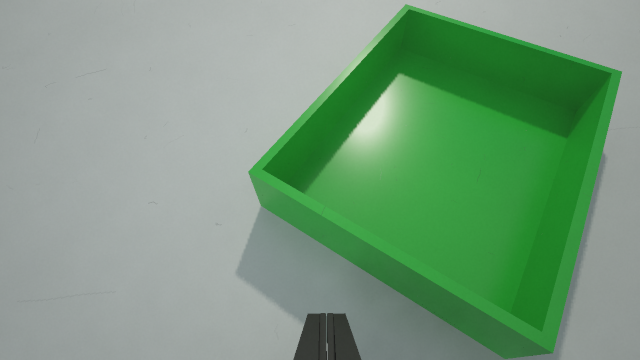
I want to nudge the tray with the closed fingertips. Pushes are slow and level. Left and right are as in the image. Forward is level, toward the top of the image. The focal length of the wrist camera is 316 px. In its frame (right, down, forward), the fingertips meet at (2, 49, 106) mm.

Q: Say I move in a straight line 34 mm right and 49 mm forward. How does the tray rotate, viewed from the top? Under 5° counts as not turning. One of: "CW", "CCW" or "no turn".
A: no turn
